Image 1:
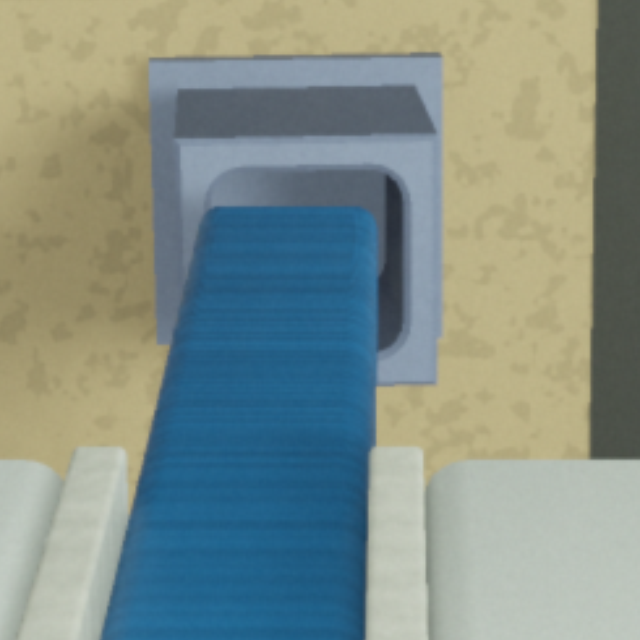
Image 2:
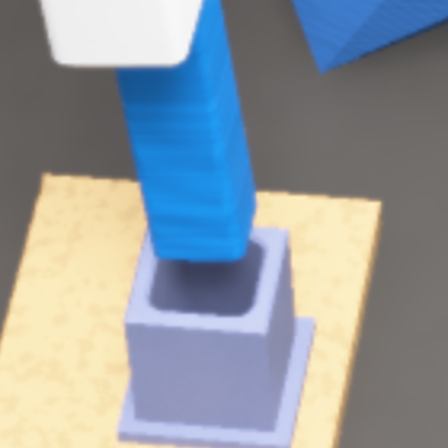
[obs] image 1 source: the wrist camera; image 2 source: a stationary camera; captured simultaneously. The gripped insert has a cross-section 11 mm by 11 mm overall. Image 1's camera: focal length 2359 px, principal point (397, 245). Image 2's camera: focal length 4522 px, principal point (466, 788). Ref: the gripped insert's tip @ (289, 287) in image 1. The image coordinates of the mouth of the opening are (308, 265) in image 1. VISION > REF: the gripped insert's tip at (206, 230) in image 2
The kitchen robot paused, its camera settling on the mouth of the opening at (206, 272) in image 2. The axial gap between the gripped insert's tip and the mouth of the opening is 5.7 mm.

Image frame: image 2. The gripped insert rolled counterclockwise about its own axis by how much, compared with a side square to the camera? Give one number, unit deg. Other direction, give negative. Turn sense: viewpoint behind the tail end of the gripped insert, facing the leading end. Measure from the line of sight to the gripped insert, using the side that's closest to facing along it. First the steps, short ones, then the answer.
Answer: Across its leading end, its midline runs from (160, 230) to (252, 231)
Square to the camera, that would run from (159, 239) to (252, 221)
So it's rolled about 18° clockwise
Final answer: -18
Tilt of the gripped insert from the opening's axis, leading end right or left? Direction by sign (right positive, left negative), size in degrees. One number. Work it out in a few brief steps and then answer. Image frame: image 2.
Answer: Leading end at (206, 230)
20 mm back along its center line: (179, 98)
If it were straight, that would be at (193, 108)
The difference has a component of 12.9 px left
At about 8.8 px/mm, that's 12.9 / 8.8 = 1.5 mm
Its tail end leans asin(1.5 / 20) = 4° that way, so its leading end points right
Final answer: 4
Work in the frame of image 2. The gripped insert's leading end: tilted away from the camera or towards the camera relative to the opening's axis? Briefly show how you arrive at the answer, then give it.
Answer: If it were straight, the gripped insert would be seen about 44° from end-on
It's seen about 50° from end-on
Its tail end leans 50 - 44 = 6° away from the camera, so its leading end points towards the camera
Final answer: towards
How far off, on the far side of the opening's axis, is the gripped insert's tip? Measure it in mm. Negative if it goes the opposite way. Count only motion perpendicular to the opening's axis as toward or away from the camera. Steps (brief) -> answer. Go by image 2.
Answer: Image 2: leading end at (206, 230), opening at (206, 272)
Image 1: leading end at (289, 287), opening at (308, 265)
Let g be the gap along the axis, d the offset away from image 2's camera, and s the offset to the right in image 2
s ≈ 0.5 mm
In image 2 it looks 4.9 mm out along the axis: 0.69 g + 0.73 d = 4.9
In image 1 it looks -1.4 mm across the axis (right is positive): -0.99 d - 0.1 s = -1.4
Solving: g = 5.7 mm, d = 1.4 mm
Final answer: 1.4
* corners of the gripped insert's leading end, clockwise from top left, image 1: (198, 204), (377, 204), (377, 368), (203, 368)
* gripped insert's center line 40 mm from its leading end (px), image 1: (252, 591)
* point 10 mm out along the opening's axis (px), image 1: (315, 307)
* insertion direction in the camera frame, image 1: [-0.08, -0.25, 0.97]
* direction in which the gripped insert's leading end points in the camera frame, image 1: [0.00, -0.34, 0.94]
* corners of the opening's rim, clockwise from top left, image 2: (163, 230), (266, 238), (249, 315), (145, 307)
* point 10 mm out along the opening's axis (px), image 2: (200, 213)
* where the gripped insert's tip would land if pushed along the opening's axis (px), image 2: (209, 264)
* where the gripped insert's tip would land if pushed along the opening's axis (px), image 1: (286, 264)
